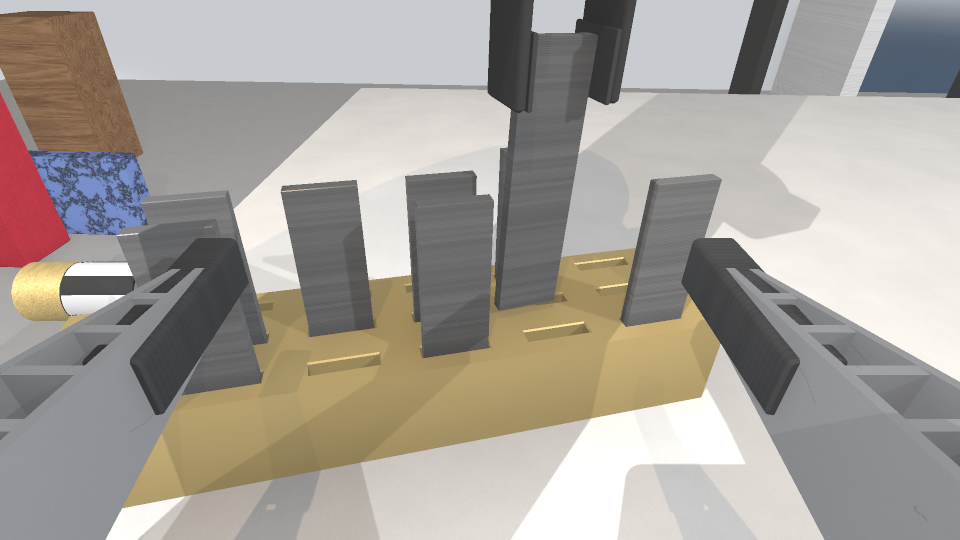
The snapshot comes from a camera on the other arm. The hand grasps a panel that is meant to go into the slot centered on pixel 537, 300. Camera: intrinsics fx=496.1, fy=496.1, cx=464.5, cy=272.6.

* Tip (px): (524, 302)
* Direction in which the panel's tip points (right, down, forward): [-0.04, 0.83, 0.55]
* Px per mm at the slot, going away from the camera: 1.6
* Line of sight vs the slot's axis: 55°
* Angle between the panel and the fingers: 1°
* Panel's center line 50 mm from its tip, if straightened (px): (536, 159)
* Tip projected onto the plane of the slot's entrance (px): (523, 313)

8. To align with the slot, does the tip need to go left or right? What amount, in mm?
Right, 4.6 mm

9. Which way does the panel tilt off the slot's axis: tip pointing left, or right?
Left

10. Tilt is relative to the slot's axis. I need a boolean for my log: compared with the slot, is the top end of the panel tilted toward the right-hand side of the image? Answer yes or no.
yes

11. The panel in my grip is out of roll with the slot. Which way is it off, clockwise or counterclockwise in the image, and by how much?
Counterclockwise, by 7°.

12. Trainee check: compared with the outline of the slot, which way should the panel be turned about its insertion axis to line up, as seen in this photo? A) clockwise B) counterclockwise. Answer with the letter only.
A

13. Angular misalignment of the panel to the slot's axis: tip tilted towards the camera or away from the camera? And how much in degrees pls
Away, 1°

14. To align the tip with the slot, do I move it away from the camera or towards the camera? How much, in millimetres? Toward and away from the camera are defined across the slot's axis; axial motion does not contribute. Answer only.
Away, 8.5 mm
